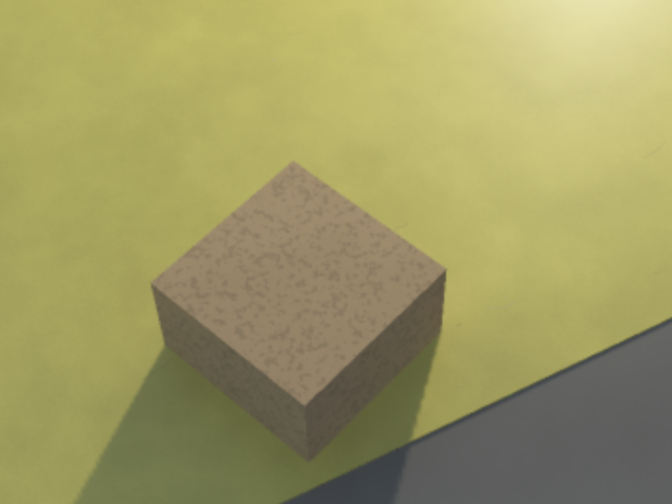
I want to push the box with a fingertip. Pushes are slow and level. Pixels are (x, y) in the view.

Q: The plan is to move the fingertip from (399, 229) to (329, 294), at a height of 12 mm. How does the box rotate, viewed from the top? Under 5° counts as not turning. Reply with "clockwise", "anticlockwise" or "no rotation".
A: no rotation
